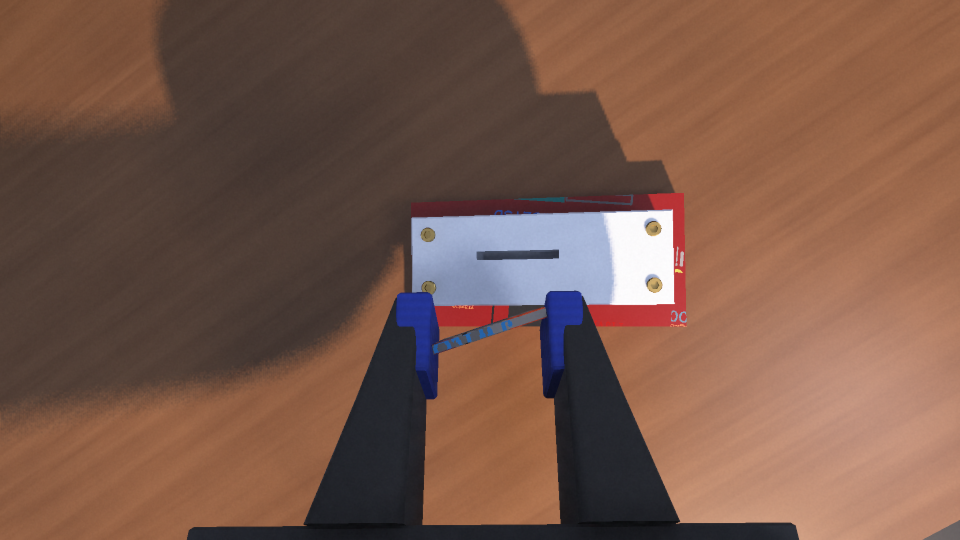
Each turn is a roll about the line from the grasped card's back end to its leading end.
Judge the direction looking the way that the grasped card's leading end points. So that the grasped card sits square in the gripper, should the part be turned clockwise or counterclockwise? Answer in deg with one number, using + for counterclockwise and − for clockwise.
-18

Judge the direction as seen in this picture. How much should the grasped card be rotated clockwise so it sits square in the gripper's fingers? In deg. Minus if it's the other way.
18
